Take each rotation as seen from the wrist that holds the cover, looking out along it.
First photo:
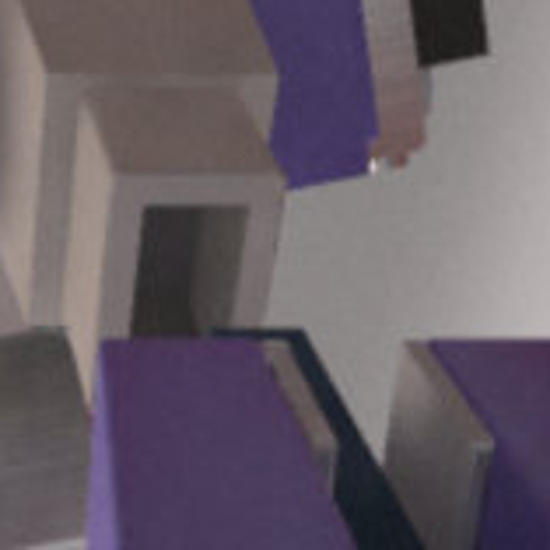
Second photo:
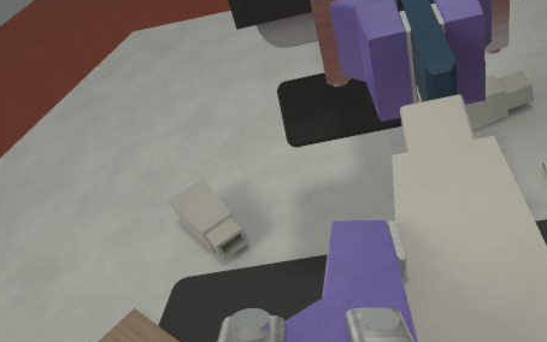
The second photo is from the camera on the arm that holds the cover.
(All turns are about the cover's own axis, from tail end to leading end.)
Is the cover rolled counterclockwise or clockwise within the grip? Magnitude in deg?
counterclockwise, 13°

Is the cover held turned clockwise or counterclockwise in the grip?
counterclockwise
